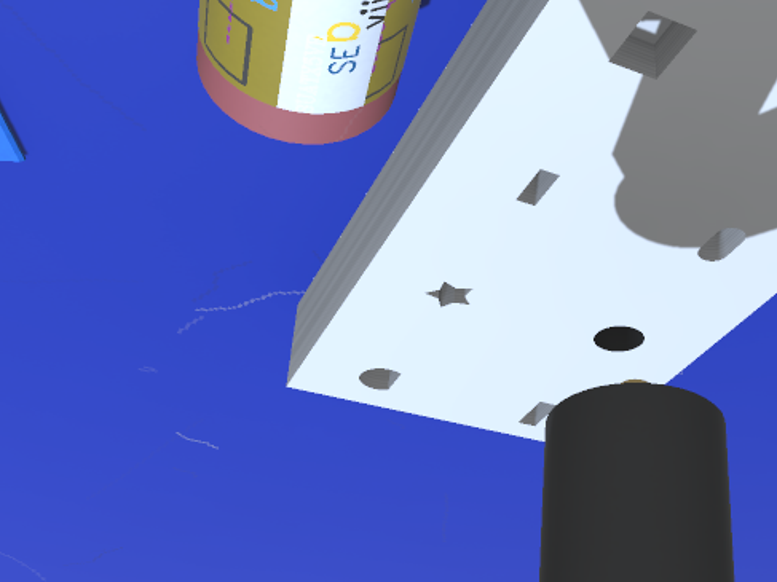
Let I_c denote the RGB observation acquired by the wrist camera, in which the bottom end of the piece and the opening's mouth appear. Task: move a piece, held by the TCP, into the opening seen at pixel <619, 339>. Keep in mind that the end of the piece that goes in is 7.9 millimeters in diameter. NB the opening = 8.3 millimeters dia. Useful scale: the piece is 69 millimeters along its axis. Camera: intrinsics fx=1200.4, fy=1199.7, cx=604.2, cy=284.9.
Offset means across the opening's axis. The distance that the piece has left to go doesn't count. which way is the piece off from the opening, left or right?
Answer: right
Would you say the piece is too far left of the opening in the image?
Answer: No
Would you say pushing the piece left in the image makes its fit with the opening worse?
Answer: No
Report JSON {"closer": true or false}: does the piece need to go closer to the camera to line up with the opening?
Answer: {"closer": false}
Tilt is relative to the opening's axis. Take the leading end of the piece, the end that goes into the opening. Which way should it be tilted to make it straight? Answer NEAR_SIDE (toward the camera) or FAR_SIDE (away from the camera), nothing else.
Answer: NEAR_SIDE
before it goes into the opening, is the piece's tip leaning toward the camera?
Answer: no
